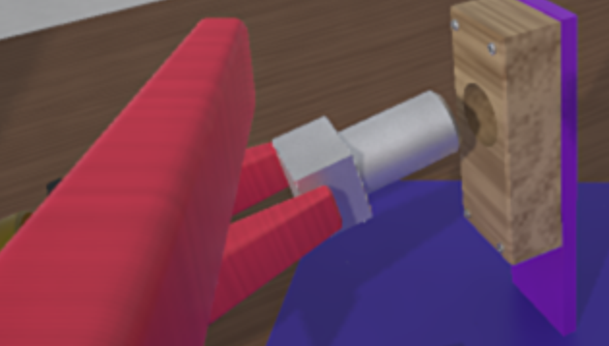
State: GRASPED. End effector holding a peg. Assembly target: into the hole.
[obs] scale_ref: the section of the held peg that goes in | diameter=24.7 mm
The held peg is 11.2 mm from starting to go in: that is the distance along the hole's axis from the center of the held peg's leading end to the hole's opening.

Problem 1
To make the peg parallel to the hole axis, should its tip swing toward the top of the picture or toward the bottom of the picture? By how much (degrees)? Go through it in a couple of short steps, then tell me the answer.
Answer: Tip at (446, 118)
50 mm back along its center line: (325, 176)
If it were straight, that would be at (321, 158)
The difference has a component of 18.1 px toward the bottom of the picture
At about 2.83 px/mm, that's 18.1 / 2.83 = 6.4 mm
Its rear end leans asin(6.4 / 50) = 7° that way, so its tip points toward the top of the picture
So: 7° down
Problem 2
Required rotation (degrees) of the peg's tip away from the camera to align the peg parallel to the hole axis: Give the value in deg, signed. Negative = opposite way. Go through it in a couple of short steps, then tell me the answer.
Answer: If it were straight, the peg would be seen about 67° from end-on
It's seen about 75° from end-on
Its rear end leans 75 - 67 = 8° further from the camera, so its tip points nearer to the camera
So: 8
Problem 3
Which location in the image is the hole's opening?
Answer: (479, 115)
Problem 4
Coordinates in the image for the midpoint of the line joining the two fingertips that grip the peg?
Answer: (320, 178)
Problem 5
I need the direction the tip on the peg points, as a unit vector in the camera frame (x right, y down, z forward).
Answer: [0.89, -0.39, 0.23]
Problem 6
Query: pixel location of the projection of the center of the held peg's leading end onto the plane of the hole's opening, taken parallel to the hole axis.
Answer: (472, 110)
